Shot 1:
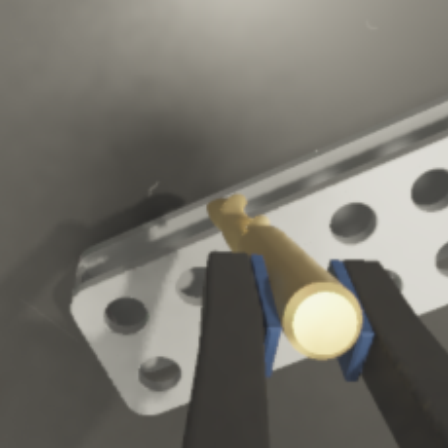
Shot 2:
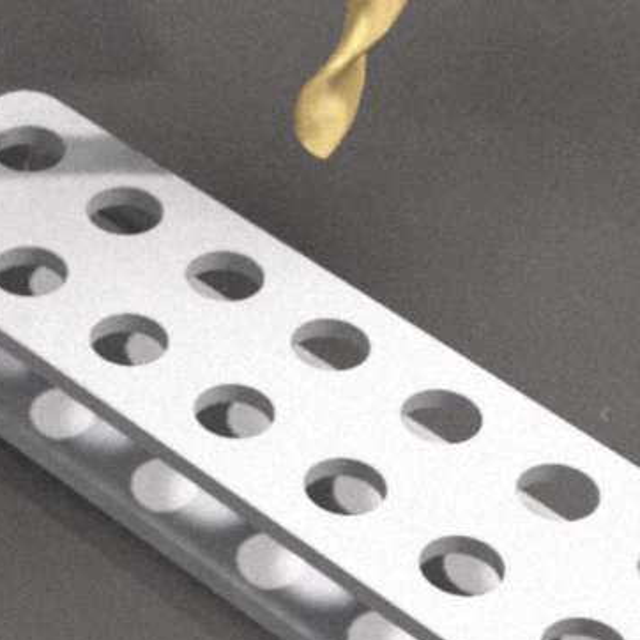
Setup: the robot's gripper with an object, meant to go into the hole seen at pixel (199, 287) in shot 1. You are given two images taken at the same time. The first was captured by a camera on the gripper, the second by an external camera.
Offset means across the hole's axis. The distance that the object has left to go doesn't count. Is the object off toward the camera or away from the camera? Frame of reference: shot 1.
toward the camera
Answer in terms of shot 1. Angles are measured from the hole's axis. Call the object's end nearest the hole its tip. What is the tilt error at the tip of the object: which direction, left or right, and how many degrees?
Left, 4°
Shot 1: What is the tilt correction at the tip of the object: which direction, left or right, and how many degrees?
Right, 4°
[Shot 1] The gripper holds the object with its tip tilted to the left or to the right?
The tip is tilted to the left.
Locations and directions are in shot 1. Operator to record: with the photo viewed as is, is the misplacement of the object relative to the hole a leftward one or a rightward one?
Rightward
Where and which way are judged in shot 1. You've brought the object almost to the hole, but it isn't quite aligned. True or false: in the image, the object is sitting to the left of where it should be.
False
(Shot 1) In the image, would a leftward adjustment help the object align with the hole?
Yes
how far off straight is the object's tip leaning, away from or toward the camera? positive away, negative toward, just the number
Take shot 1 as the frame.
+15°
